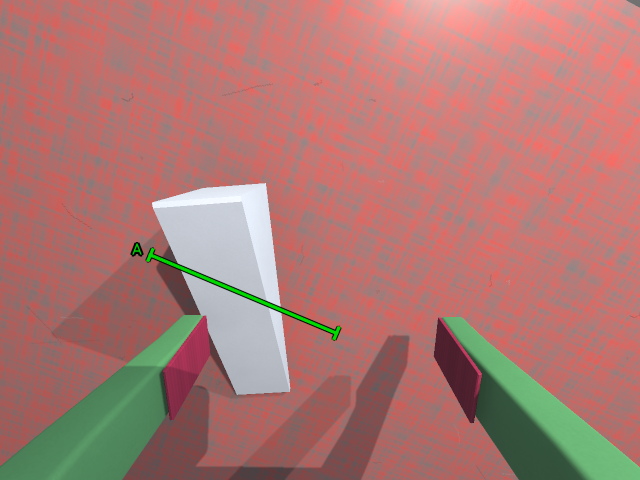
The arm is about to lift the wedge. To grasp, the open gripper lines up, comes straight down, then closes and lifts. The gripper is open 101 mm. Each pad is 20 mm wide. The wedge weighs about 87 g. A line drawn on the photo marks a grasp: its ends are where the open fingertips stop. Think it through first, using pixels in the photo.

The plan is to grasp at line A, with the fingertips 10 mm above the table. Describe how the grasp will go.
Open fingertips: (150, 254) and (336, 333)
Way in: clear.
The fingers overlap it by 26 mm from their tips.
Width at the pads: 45 mm
Once gripped, the pads press on it head-on.
Weight: about 87 g
Center of mass: (238, 278), 10 mm horizontally from the middle of where it's gripped
The pads can hold that.
Answer: It's held firmly, and lifts cleanly.
